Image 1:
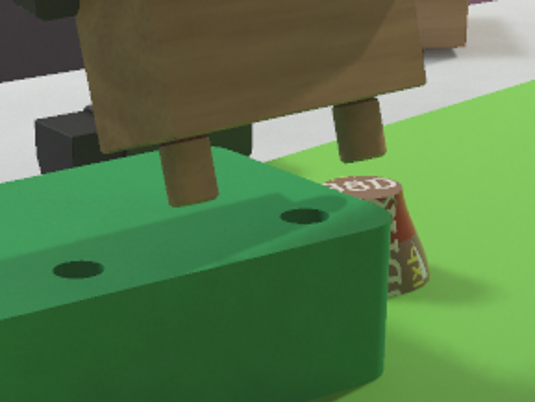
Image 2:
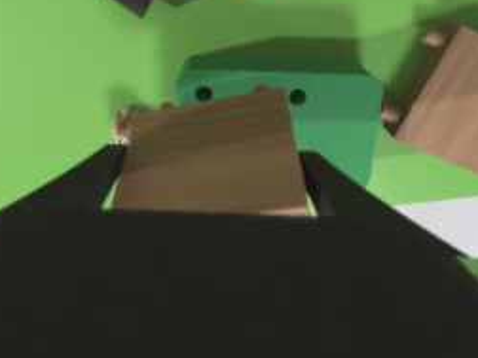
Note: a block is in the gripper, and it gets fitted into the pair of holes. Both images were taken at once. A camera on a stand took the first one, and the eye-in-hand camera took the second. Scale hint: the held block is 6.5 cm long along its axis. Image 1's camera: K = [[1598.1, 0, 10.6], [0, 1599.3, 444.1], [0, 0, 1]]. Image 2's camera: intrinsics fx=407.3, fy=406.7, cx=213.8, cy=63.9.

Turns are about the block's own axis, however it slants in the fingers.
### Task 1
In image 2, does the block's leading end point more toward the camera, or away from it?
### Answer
away
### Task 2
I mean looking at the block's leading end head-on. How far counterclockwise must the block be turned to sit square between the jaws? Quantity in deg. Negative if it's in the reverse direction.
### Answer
16
